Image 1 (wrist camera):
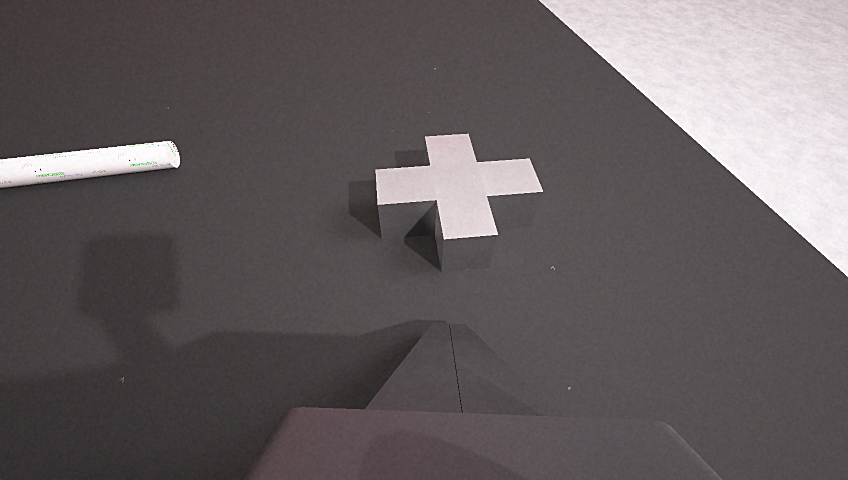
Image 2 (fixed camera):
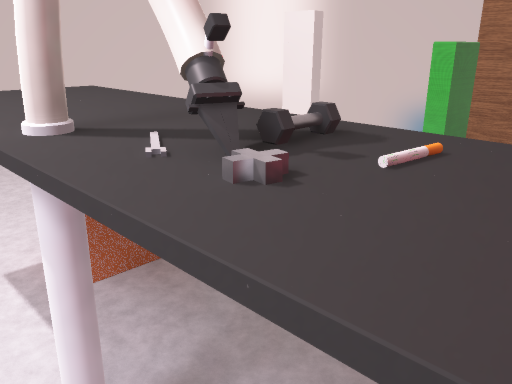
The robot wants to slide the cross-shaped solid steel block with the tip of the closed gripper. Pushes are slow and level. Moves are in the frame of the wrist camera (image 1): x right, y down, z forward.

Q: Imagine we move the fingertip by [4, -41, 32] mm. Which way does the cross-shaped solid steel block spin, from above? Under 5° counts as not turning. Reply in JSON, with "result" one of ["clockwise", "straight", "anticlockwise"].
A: {"result": "straight"}
